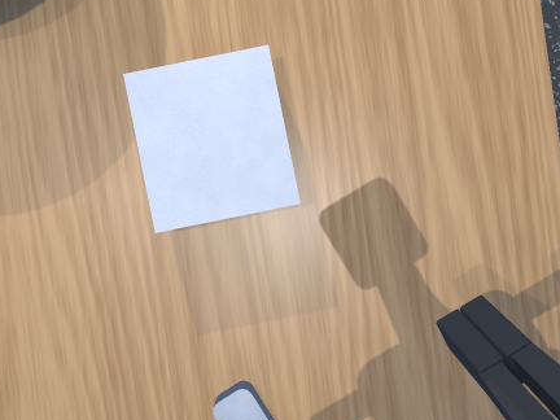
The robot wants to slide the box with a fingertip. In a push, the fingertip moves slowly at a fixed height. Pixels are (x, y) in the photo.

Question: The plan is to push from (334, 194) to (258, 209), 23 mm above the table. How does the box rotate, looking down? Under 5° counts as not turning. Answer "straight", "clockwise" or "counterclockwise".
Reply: clockwise
